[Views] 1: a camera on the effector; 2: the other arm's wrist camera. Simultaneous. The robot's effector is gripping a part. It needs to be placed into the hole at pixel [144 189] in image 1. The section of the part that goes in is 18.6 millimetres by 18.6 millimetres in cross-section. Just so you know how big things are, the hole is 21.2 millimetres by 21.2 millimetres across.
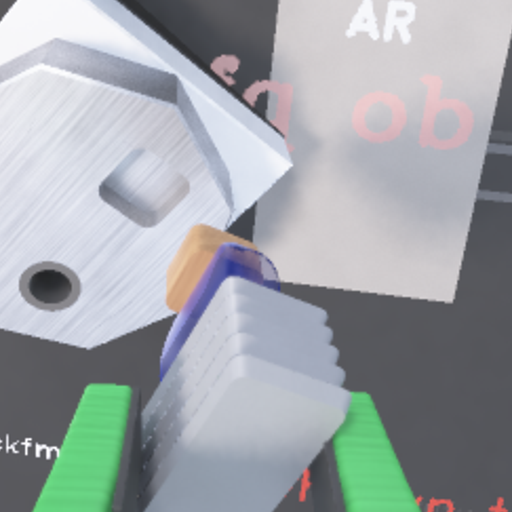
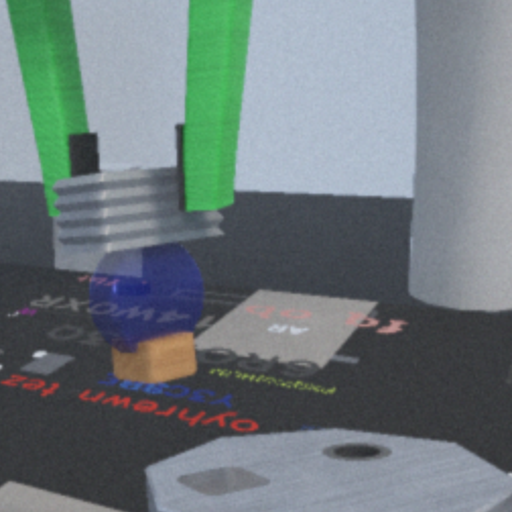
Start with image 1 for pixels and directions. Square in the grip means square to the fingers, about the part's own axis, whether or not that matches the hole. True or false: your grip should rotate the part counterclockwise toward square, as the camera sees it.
True
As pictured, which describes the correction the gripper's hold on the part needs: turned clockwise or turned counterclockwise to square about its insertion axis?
It needs to be turned counterclockwise.
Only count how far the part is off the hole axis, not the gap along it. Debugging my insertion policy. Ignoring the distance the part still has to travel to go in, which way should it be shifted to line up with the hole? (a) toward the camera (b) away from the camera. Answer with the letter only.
a
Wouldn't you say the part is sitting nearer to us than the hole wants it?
No
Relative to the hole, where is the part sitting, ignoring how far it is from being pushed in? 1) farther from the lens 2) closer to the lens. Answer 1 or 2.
1
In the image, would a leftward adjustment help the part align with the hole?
Yes
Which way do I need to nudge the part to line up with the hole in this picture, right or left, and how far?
Left, 18.1 mm
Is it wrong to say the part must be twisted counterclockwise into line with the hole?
Yes
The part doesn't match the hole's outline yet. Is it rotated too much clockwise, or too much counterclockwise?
It's rotated too much counterclockwise.
